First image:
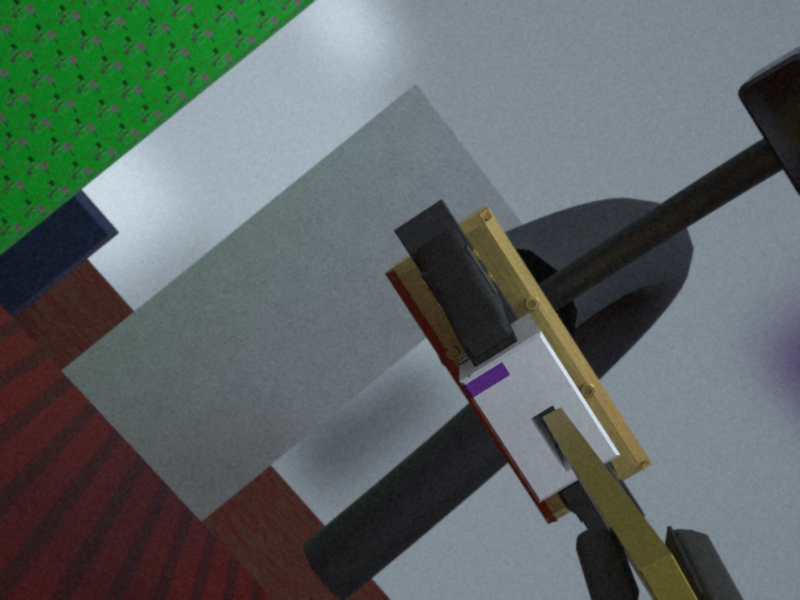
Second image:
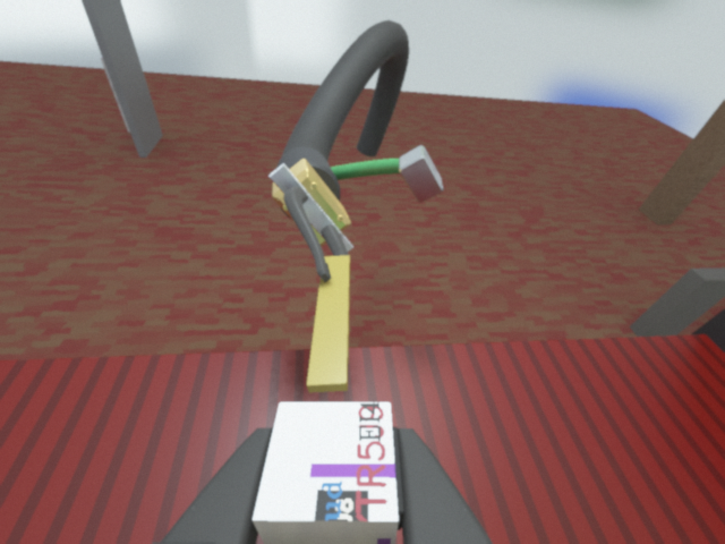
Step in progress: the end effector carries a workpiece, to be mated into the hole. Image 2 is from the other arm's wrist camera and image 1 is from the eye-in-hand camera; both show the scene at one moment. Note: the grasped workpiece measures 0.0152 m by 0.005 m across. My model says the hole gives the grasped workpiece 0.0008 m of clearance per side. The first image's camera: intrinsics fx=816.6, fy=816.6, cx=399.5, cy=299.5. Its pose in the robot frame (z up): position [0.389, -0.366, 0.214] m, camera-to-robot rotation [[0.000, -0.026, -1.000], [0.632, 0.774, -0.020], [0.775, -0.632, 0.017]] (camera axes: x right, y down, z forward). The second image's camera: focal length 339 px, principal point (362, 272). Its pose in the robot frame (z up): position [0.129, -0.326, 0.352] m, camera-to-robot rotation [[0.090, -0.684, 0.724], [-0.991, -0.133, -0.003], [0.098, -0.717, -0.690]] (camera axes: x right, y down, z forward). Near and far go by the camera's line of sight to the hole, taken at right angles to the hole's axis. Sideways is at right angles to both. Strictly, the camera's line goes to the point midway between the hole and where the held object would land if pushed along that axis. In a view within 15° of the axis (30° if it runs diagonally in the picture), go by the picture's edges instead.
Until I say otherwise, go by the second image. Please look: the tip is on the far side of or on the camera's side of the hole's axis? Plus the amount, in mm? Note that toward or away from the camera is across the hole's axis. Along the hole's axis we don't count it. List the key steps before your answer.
The second image: tip at (327, 388), hole at (317, 418)
The first image: tip at (566, 438), hole at (559, 439)
Let g be the gap along the axis, d the offset away from the second image's camera, and s the offset to the right in the second image
s ≈ 2.4 mm
In the second image it looks 10.9 mm out along the axis: 0.86 g - 0.51 d + 0.01 s = 10.9
In the first image it looks 1.7 mm across the axis (right is positive): -0.95 d - 0.3 s = 1.7
Solving: g = 11.1 mm, d = -2.5 mm
Answer: 2.5 mm to the camera's side
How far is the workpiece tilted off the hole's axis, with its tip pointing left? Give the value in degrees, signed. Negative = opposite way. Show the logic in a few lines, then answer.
Tip at (327, 388)
50 mm back along its center line: (333, 299)
If it were straight, that would be at (336, 303)
The difference has a component of 3.0 px left
At about 1.99 px/mm, that's 3.0 / 1.99 = 1.5 mm
Its rear end leans asin(1.5 / 50) = 2° that way, so its tip points right
Answer: -2
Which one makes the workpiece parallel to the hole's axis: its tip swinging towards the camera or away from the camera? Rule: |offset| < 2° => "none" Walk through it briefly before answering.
Tip at (327, 388)
50 mm back along its center line: (333, 299)
If it were straight, that would be at (336, 303)
The difference has a component of 3.7 px towards the camera
At about 1.51 px/mm, that's 3.7 / 1.51 = 2.5 mm
Its rear end leans asin(2.5 / 50) = 3° that way, so its tip points away from the camera
Answer: towards
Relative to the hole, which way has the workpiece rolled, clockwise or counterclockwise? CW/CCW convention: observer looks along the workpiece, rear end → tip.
clockwise
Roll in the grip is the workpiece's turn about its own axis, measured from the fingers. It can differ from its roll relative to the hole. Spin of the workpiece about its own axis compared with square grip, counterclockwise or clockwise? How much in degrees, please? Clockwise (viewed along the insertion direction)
30° counterclockwise
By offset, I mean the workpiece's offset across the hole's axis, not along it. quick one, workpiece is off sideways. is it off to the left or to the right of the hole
to the right
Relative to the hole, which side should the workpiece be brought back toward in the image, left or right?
Left
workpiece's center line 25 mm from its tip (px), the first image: (588, 471)
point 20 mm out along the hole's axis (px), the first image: (569, 464)
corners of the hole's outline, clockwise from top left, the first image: (530, 418), (552, 405), (587, 459), (565, 472)
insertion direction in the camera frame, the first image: [0.07, -0.12, 0.99]
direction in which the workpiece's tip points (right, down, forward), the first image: [0.01, -0.11, 0.99]
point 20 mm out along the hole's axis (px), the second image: (323, 373)
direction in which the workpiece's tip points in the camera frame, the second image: [0.02, 0.62, -0.78]
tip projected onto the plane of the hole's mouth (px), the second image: (324, 415)
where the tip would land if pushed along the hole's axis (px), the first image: (560, 426)
